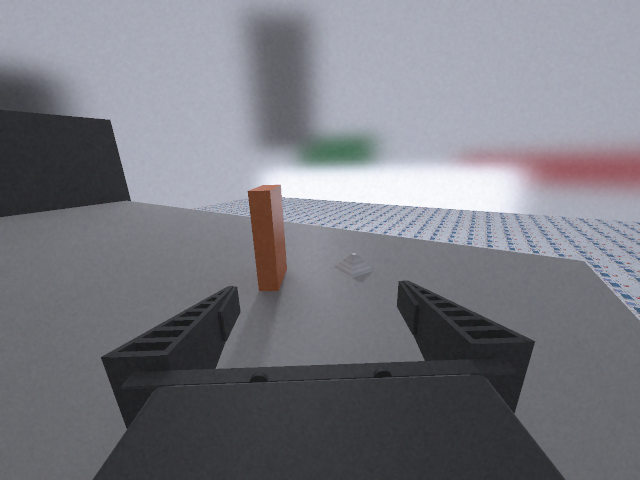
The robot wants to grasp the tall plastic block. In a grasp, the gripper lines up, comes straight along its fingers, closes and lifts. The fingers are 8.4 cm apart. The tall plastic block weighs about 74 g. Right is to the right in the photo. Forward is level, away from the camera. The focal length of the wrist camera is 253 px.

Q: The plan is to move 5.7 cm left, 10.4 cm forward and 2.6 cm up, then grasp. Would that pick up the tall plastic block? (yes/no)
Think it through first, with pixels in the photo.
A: Open fingertips: (207, 212) and (301, 209)
Their height above the table: 7.2 cm
Way in: clear.
The fingers overlap it by 1.6 cm from their tips.
Width at the pads: 2.0 cm
Once gripped, the pads press on it head-on.
Weight: about 74 g
Center of mass: (270, 236)
The pads can hold that.
Answer: yes

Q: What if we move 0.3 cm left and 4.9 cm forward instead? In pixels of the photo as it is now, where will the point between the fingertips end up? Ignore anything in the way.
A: (314, 260)

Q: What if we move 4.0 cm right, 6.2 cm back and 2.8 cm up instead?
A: (467, 320)

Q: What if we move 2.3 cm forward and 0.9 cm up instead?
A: (318, 263)

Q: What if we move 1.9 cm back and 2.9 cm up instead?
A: (316, 258)

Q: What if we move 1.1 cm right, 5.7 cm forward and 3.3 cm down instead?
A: (334, 295)

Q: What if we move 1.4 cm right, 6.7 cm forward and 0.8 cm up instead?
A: (337, 242)

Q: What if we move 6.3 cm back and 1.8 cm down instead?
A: (319, 451)

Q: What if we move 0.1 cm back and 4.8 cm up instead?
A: (315, 207)
